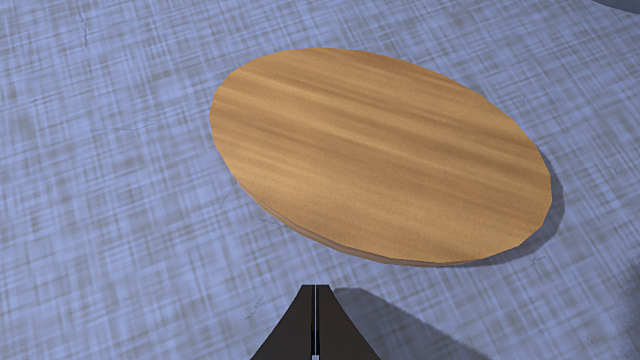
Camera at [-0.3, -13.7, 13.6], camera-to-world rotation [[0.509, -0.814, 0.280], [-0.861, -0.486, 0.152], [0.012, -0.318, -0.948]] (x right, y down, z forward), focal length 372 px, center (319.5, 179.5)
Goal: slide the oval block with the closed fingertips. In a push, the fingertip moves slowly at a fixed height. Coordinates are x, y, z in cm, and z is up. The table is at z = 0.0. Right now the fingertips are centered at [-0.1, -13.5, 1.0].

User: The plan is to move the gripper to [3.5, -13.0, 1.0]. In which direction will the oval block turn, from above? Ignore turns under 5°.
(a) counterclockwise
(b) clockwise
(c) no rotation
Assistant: c

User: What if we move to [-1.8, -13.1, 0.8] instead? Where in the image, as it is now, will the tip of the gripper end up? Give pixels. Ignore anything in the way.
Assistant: [274, 338]
